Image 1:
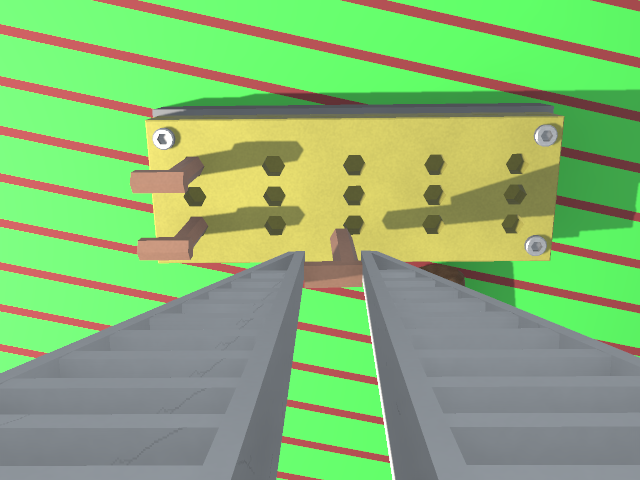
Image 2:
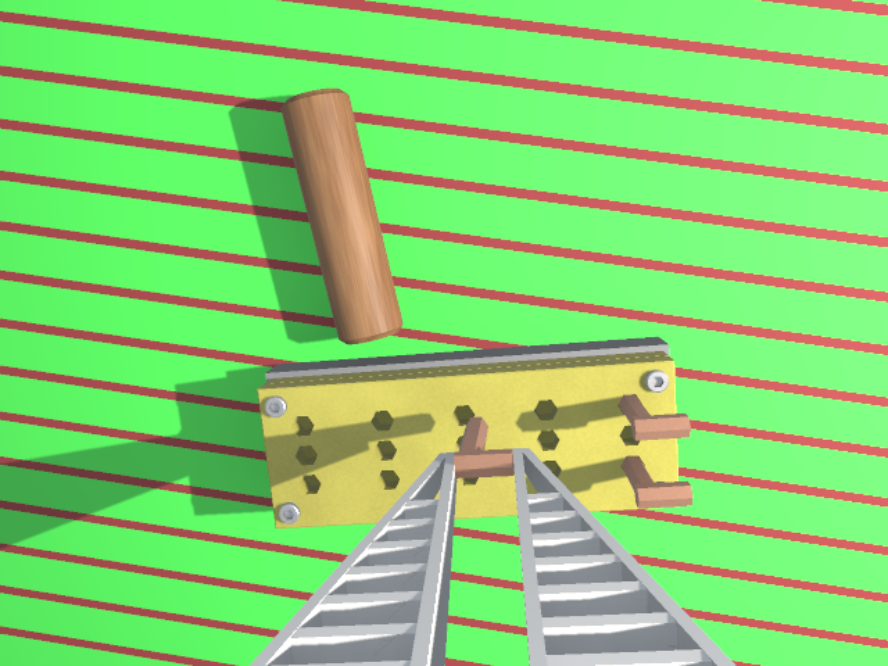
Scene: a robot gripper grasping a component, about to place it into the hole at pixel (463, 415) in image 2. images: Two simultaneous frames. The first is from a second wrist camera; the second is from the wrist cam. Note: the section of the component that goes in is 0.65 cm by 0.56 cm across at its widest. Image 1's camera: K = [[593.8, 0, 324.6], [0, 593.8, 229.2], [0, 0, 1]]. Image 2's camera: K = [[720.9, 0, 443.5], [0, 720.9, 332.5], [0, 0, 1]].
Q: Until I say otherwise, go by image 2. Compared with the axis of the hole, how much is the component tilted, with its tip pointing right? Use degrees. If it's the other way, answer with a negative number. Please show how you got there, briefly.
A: Tip at (477, 426)
30 mm back along its center line: (468, 463)
If it were straight, that would be at (474, 463)
The difference has a component of 5.4 px left
At about 4.15 px/mm, that's 5.4 / 4.15 = 1.3 mm
Its tail end leans asin(1.3 / 30) = 2° that way, so its tip points right
=> 2
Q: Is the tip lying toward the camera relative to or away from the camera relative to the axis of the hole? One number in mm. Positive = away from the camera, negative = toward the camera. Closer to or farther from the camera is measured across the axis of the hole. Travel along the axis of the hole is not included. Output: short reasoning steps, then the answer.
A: Image 2: tip at (477, 426), hole at (463, 415)
Image 1: tip at (340, 237), hole at (354, 225)
Let g be the gap along the axis, d the offset away from image 2's camera, and s the offset to the right in image 2
s ≈ 4.3 mm
In image 2 it looks 2.5 mm out along the axis: 0.28 g + 0.96 d - 0.03 s = 2.5
In image 1 it looks 3.0 mm out along the axis: 0.27 g - 0.91 d - 0.3 s = 3.0
Solving: g = 12.7 mm, d = -1.0 mm
=> -1.0
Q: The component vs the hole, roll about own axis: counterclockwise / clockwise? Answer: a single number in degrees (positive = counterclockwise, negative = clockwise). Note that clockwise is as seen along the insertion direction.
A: 0
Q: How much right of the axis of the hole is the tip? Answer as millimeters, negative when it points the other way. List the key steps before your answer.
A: Tip at (477, 426), hole at (463, 415)
Gap along the axis ≈ 12.6 mm
Pushed straight in, it lands at (477, 414)
Its miss has a component of 14.3 px right
Scale that way ≈ 3.34 px/mm
Offset = 14.3 / 3.34 = 4.3 mm
=> 4.3
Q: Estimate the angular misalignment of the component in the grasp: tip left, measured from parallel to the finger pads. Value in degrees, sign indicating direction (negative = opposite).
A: -3
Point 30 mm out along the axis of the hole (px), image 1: (358, 255)
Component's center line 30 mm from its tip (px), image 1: (348, 273)
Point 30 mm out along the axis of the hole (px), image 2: (458, 448)
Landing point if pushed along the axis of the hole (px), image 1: (340, 225)
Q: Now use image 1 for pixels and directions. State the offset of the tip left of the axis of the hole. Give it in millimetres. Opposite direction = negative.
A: 4.4
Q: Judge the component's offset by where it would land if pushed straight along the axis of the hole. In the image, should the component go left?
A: No
